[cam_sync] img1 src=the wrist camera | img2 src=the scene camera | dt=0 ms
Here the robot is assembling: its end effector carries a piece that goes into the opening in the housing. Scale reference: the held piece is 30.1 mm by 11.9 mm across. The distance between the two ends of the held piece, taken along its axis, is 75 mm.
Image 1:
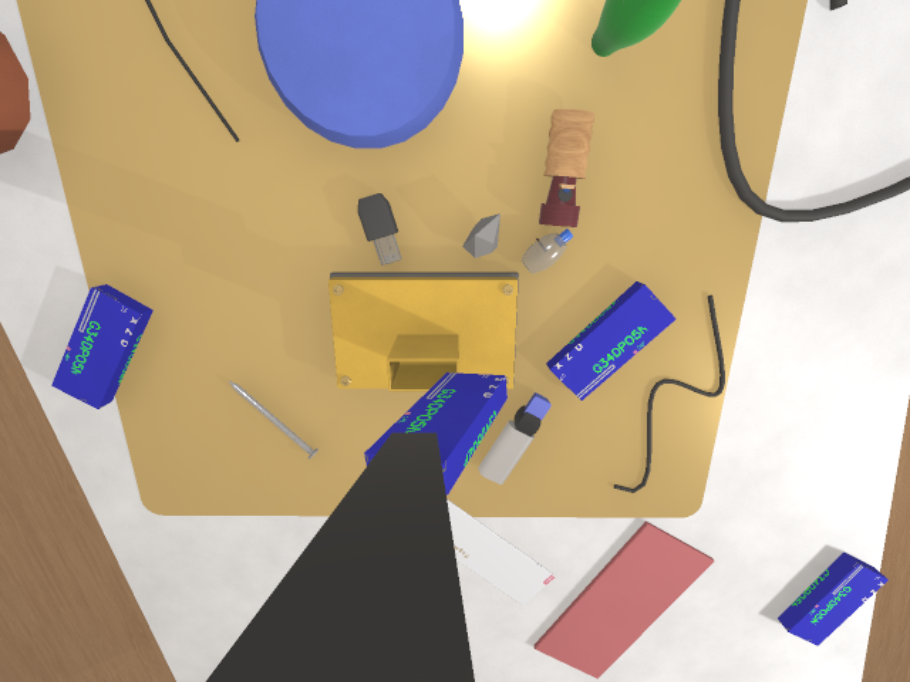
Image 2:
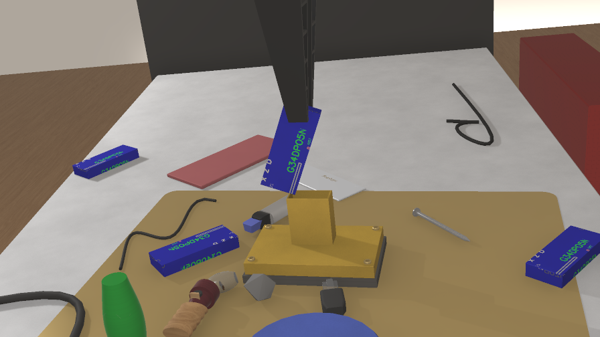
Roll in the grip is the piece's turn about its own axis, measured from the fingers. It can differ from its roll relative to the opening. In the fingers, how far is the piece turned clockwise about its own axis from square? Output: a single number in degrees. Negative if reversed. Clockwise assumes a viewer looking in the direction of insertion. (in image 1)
-6
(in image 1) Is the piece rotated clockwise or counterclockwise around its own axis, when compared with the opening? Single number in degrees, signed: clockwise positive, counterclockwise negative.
-6
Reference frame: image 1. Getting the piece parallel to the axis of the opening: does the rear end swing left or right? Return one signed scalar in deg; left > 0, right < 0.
-22
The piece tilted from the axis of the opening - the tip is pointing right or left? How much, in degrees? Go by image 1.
Right, 22°
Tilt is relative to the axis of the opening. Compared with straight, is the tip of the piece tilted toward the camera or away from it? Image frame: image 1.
The tip is tilted 3° toward the camera.
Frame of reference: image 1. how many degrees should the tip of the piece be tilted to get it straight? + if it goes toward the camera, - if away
-3°
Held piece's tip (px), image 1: [476, 384]
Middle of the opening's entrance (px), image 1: [423, 375]
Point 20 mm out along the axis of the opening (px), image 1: [420, 392]
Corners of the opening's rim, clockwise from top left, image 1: [389, 361], [456, 361], [456, 389], [391, 389]
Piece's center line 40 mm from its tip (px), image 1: [444, 424]
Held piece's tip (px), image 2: [278, 186]
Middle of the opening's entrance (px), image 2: [309, 194]
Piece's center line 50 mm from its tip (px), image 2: [294, 134]
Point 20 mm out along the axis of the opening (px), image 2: [306, 172]
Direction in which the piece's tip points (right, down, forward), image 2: [-0.27, 0.87, 0.42]
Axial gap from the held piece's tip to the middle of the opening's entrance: 5.6 mm
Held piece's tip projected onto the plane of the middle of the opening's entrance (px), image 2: [279, 192]
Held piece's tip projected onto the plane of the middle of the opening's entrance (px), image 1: [476, 380]
